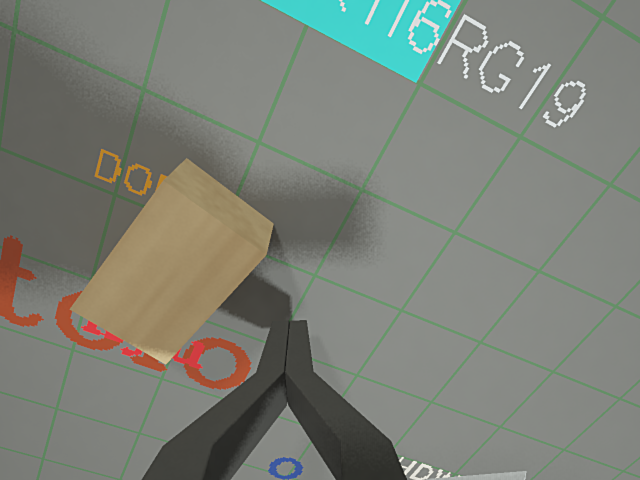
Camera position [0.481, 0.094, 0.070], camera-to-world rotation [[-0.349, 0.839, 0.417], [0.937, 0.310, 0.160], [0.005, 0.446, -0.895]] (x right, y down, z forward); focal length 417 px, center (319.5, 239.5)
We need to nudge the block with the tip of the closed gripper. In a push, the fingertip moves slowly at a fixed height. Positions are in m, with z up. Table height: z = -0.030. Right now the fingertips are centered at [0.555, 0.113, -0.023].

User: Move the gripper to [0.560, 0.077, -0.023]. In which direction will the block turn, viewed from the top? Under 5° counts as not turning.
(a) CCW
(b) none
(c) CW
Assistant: c
